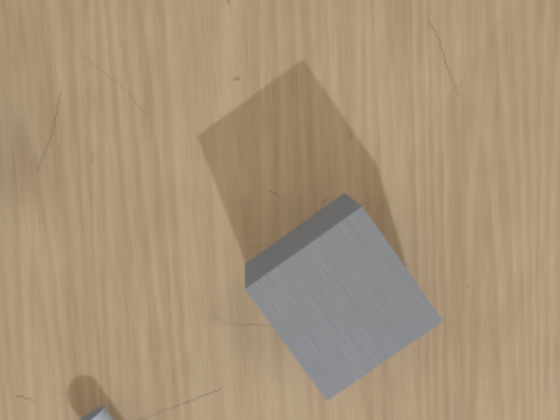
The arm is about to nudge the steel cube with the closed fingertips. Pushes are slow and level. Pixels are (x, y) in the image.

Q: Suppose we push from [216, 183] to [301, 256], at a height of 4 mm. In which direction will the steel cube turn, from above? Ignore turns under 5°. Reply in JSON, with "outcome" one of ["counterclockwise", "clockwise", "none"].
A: {"outcome": "none"}
